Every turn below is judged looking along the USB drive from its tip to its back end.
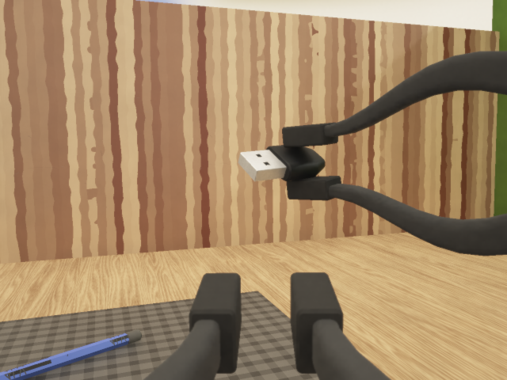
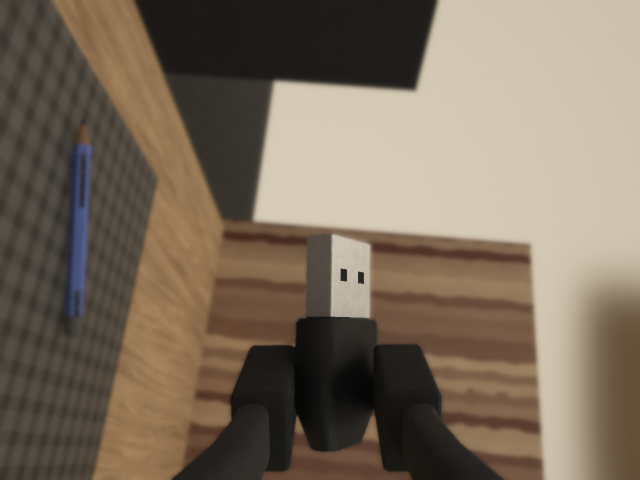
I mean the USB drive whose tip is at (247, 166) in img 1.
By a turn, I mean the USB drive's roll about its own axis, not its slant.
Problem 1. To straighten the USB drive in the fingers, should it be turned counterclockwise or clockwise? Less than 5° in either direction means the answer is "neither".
counterclockwise
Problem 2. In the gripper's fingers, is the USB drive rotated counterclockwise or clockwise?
clockwise
